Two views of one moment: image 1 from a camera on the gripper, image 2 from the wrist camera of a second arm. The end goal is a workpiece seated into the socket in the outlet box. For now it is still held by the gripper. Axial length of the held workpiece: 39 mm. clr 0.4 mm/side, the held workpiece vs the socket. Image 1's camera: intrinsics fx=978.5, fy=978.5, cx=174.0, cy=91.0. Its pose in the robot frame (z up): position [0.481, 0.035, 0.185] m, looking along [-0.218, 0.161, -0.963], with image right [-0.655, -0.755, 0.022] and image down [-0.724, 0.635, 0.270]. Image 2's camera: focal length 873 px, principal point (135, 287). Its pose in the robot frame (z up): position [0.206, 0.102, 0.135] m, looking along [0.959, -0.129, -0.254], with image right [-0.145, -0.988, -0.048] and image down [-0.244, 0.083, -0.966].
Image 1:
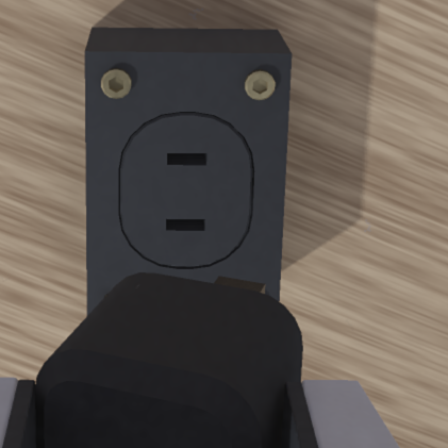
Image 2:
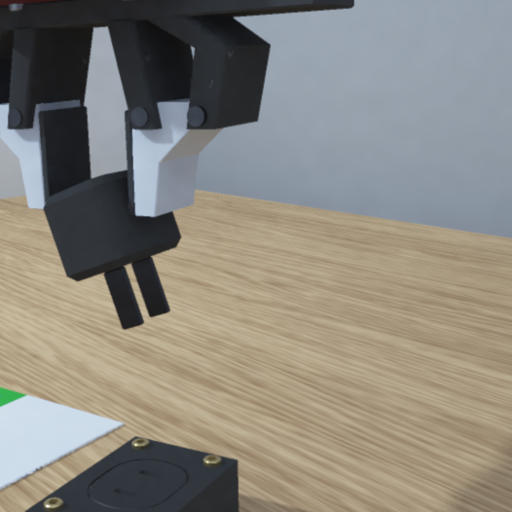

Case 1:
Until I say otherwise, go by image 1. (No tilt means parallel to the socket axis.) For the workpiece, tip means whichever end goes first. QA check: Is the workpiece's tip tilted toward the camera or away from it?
The tip is tilted 4° away from the camera.
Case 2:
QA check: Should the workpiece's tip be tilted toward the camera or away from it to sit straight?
The tip should be tilted 4° toward the camera.
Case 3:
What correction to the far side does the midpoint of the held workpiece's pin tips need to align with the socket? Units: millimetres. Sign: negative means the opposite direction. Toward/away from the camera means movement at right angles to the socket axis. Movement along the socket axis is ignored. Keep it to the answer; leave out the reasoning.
-1
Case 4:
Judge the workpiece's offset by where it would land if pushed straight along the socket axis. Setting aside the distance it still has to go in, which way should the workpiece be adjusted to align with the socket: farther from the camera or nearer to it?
Nearer
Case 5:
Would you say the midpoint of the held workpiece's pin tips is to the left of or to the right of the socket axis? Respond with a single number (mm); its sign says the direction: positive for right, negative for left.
6
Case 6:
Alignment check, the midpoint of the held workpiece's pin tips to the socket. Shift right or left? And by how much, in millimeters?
left, 6 mm
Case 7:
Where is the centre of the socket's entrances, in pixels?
(186, 192)
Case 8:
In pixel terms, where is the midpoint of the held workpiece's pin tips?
(240, 327)
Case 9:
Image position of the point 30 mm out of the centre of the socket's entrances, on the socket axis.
(192, 265)
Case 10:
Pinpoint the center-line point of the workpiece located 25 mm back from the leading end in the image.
(179, 431)
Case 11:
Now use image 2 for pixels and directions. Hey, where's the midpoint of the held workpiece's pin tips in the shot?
(147, 320)
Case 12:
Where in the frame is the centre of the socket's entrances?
(138, 483)
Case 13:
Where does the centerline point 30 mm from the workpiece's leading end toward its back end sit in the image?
(109, 212)
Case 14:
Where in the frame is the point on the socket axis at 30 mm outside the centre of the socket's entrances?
(133, 382)
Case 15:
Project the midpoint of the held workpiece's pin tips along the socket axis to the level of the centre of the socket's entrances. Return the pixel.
(155, 487)
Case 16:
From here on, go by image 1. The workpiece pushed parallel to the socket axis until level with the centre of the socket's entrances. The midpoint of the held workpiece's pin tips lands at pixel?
(217, 193)
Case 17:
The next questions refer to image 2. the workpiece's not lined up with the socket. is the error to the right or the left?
to the right
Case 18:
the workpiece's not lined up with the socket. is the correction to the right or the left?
to the left
